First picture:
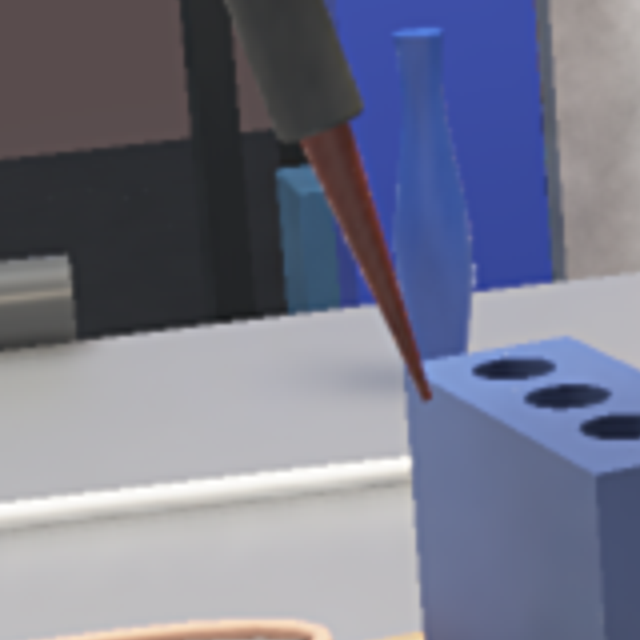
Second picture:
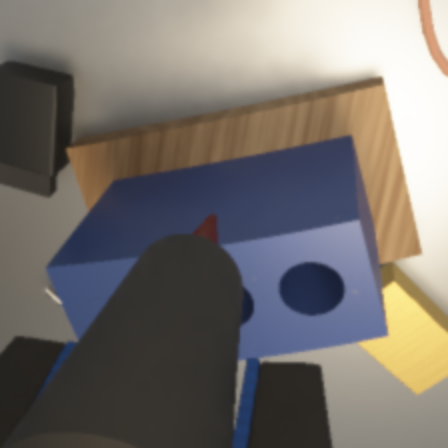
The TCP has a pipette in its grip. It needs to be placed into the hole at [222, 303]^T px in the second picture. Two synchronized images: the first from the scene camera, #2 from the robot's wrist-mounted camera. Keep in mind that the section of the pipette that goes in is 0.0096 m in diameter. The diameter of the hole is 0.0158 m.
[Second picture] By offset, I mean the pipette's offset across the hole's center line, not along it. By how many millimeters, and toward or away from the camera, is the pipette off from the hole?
23.9 mm toward the camera.

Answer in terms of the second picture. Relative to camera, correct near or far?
Far

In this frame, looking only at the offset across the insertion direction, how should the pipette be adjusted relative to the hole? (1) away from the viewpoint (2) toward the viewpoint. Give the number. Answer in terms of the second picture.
1

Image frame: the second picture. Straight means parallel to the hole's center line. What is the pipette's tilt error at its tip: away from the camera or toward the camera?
The tip is off by 17° away from the camera.

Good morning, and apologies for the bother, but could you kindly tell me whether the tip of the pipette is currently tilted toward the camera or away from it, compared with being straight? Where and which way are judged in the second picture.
Away

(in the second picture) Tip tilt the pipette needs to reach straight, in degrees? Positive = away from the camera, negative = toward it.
-17°

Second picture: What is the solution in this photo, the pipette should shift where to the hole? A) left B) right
B

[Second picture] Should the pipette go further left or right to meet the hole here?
right

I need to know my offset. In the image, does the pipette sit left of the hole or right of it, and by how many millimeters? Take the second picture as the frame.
Left of it, 8.2 mm
